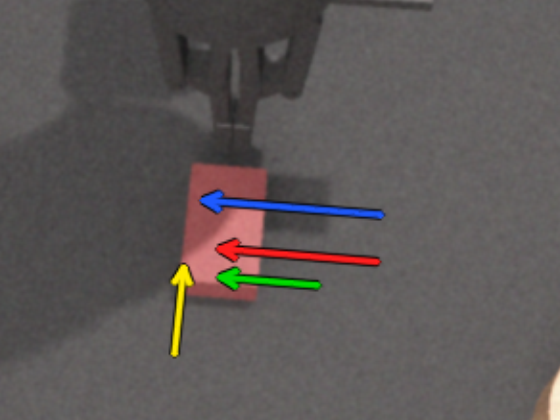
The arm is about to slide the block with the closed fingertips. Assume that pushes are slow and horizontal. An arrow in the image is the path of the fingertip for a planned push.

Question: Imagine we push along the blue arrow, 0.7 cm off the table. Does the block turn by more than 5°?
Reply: Yes.
